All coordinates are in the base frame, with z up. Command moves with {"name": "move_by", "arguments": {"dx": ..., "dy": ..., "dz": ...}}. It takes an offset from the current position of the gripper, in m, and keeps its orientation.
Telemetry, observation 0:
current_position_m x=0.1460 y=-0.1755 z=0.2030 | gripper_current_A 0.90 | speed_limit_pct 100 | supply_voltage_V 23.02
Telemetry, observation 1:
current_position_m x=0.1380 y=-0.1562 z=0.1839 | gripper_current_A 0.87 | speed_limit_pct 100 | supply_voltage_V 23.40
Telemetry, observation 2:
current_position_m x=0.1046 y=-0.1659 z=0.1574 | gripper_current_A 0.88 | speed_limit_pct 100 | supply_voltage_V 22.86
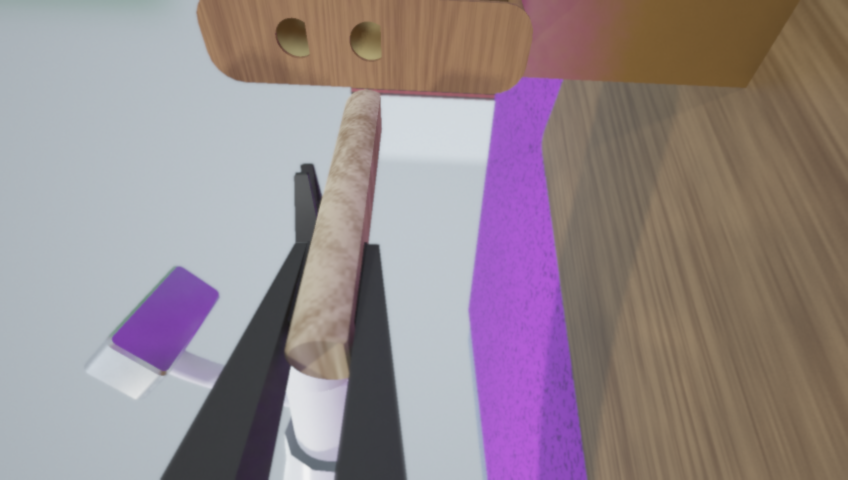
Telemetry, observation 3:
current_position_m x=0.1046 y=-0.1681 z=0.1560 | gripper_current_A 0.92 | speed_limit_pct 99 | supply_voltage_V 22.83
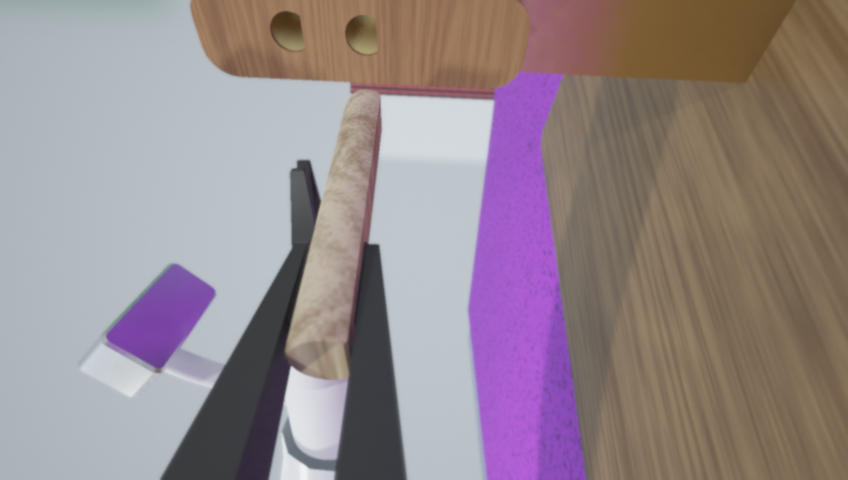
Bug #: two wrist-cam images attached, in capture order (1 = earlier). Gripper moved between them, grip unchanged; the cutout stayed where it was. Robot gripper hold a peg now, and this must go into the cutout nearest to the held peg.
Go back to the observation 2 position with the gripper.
{"name": "move_by", "arguments": {"dx": 0.0000, "dy": 0.0022, "dz": 0.0014}}
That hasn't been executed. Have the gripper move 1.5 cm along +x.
{"name": "move_by", "arguments": {"dx": 0.0150, "dy": 0.0000, "dz": 0.0000}}
